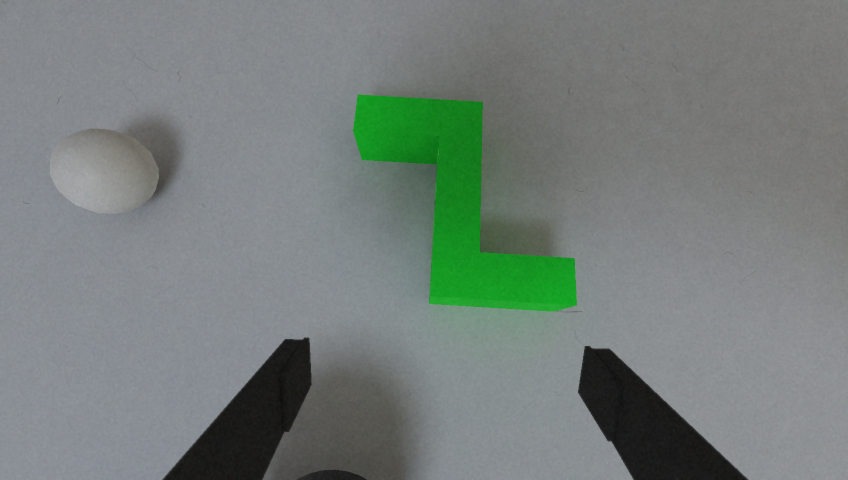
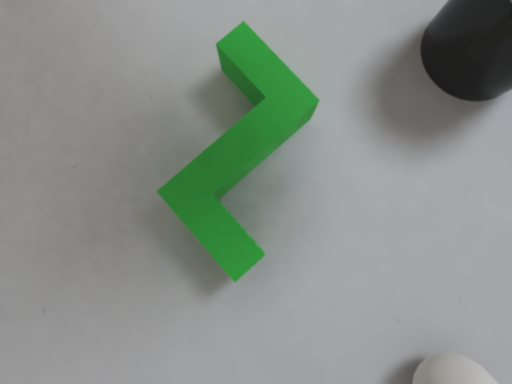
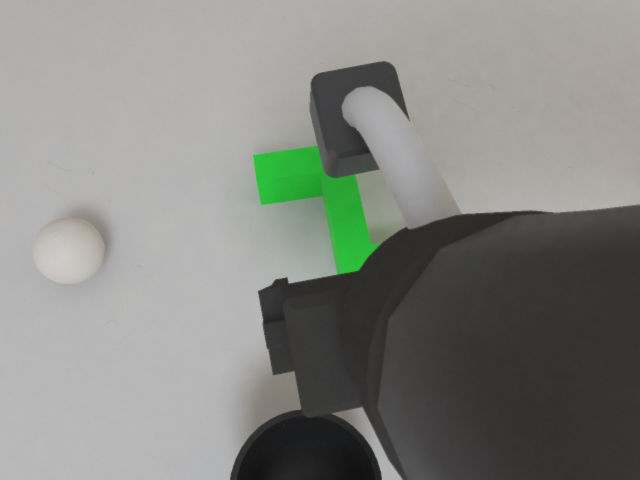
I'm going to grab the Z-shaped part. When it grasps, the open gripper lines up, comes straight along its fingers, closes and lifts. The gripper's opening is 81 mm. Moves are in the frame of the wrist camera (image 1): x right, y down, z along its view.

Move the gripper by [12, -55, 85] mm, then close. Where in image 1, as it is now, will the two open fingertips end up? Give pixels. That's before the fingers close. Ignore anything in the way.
[381, 203] and [535, 208]

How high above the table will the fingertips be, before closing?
34 mm

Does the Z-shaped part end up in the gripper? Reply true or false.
true

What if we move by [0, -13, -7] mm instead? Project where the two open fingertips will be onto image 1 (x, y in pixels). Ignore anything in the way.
[303, 322] and [590, 331]

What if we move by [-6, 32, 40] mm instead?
[324, 409] and [524, 415]
